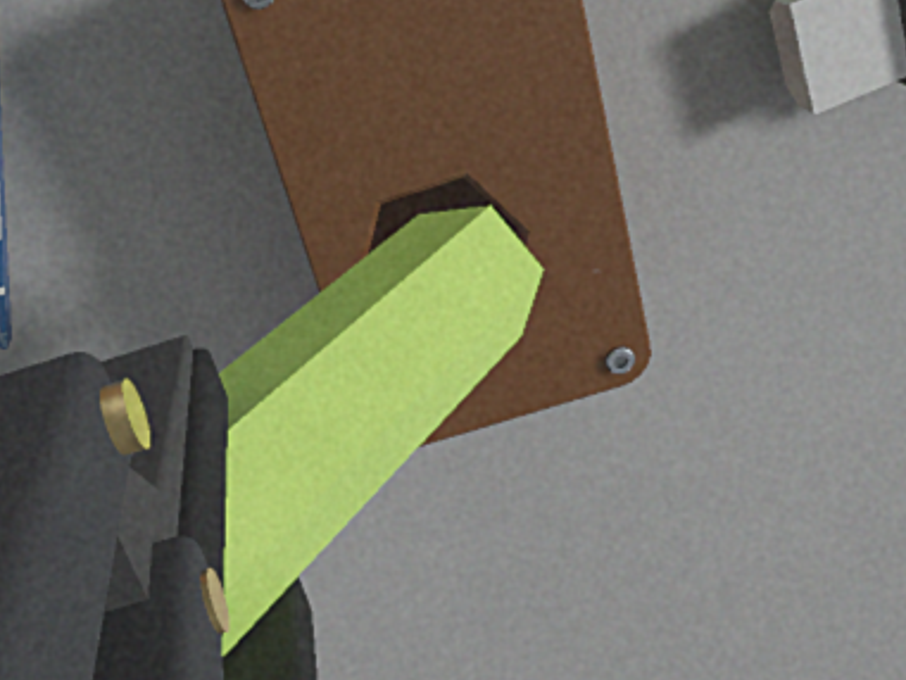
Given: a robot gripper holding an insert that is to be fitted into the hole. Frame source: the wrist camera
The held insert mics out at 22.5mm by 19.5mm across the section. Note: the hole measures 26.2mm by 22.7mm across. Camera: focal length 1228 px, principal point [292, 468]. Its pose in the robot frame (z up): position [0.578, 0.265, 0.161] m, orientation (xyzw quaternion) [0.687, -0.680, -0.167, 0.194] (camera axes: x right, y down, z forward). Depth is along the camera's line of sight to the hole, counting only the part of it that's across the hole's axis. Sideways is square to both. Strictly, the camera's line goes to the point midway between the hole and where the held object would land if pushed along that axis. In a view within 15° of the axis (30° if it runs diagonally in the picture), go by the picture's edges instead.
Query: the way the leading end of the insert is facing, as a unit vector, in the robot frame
[0.11, -0.55, -0.83]
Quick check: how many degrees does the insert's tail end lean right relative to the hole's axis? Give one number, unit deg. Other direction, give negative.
-33
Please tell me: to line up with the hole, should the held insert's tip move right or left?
left
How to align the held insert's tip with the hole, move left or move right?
left
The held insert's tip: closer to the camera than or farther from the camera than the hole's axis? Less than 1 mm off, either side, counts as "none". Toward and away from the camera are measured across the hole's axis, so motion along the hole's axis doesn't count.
closer
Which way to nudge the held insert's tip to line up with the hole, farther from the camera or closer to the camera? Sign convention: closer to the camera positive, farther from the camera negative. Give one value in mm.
-3
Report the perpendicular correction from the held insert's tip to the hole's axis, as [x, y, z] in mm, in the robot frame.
[-4.0, 1.4, 0.0]
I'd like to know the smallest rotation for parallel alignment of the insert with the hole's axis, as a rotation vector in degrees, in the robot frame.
[34, 7, 0]
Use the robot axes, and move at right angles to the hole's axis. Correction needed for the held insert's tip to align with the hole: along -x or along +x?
-x
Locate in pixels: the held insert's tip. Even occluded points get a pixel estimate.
[470, 275]
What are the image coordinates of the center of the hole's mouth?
[441, 260]
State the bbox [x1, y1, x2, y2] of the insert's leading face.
[404, 207, 540, 339]
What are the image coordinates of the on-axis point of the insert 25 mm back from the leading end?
[386, 352]
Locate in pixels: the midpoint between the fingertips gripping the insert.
[196, 508]
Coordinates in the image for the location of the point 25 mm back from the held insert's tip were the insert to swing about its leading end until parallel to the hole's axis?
[502, 347]
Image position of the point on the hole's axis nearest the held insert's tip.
[458, 301]
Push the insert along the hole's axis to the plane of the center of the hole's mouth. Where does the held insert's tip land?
[452, 235]
